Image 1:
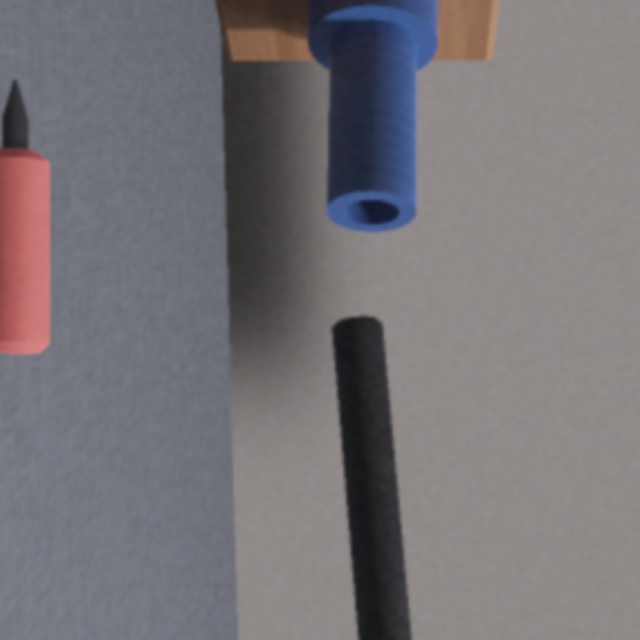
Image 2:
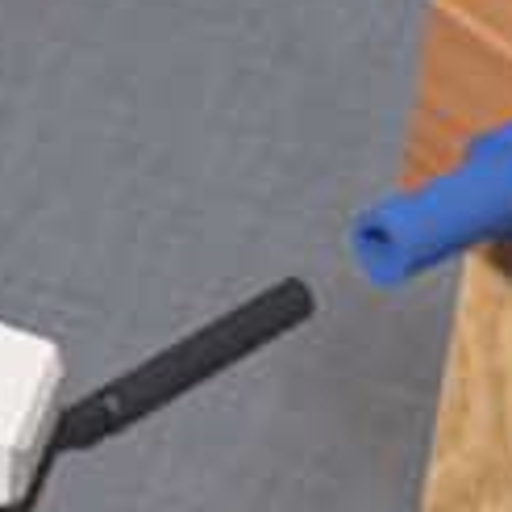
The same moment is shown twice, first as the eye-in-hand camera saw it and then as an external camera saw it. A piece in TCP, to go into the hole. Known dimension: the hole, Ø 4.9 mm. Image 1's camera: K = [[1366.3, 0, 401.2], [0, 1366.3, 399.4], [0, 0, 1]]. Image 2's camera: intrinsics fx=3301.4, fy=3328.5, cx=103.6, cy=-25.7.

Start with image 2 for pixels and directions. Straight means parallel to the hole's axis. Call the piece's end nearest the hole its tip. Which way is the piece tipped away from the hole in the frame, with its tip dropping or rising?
rising
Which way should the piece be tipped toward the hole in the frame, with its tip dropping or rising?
dropping
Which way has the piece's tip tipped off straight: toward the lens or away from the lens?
Away from the lens, by 10°.
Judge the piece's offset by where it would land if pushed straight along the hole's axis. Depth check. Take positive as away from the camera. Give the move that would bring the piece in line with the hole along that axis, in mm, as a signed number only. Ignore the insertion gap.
-0.9
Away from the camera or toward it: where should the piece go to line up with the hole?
Toward it
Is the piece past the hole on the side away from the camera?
Yes
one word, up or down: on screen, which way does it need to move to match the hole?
up
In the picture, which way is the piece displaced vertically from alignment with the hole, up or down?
Down
